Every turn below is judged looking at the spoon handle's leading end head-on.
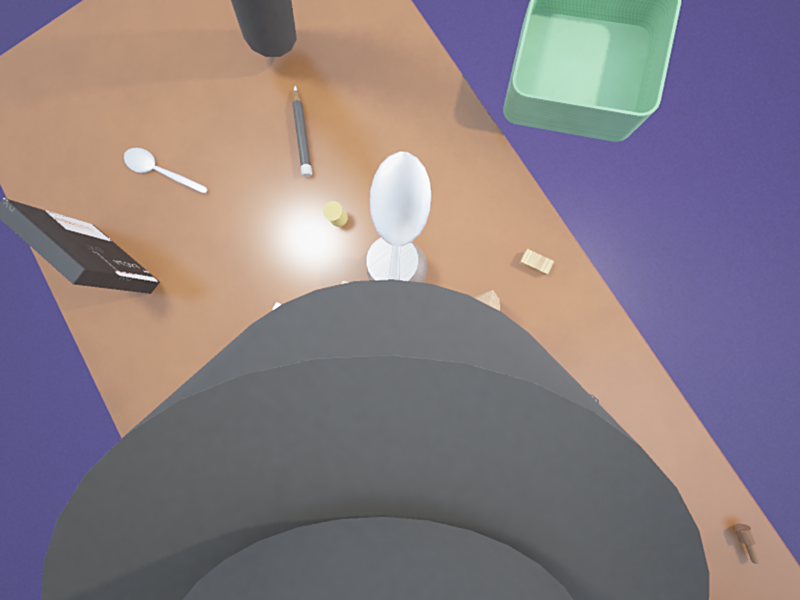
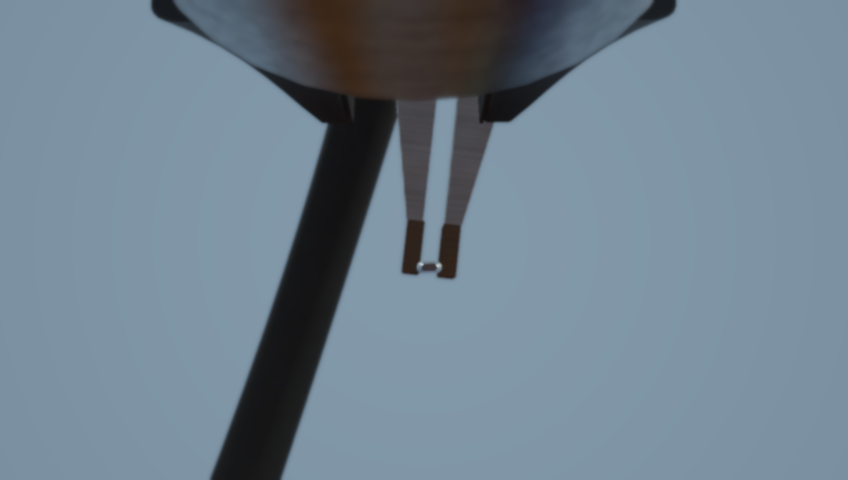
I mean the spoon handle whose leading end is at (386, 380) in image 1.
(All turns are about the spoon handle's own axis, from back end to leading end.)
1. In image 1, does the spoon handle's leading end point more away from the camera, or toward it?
away
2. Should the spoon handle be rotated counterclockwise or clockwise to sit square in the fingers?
clockwise
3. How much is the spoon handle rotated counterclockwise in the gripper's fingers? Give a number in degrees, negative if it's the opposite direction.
8.1
